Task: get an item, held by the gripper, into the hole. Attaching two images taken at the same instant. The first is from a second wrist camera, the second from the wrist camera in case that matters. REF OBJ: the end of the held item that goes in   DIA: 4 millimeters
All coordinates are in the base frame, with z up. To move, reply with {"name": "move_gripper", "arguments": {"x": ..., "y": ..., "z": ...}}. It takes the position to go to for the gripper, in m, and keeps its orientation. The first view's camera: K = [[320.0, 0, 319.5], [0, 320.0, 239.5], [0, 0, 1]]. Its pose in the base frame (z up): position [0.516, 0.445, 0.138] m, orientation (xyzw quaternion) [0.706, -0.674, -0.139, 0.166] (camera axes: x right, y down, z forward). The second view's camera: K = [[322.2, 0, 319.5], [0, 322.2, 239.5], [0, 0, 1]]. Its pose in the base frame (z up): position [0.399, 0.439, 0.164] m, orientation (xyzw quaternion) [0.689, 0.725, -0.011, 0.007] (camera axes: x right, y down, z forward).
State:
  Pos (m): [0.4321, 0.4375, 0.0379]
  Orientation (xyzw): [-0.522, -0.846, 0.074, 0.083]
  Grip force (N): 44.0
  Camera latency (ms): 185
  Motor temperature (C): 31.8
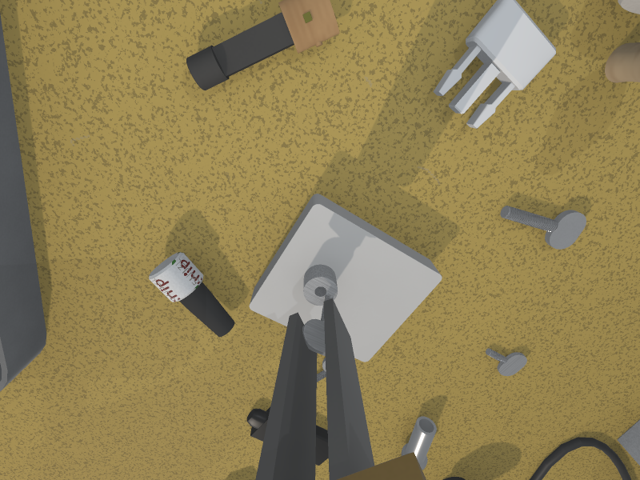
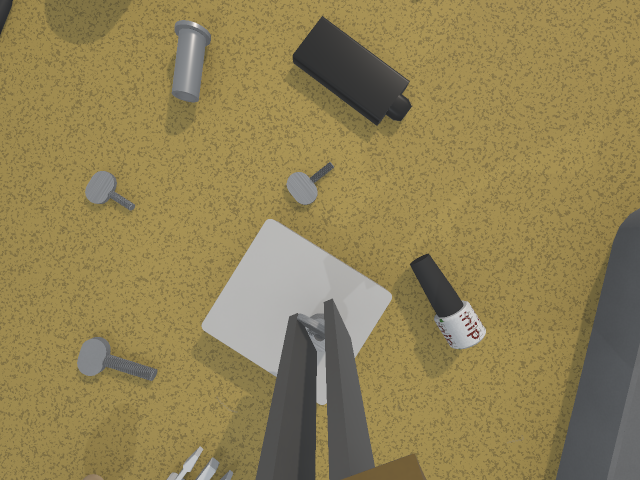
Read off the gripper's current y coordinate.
0.4375
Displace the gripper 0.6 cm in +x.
{"name": "move_gripper", "arguments": {"x": 0.4381, "y": 0.4375, "z": 0.0379}}
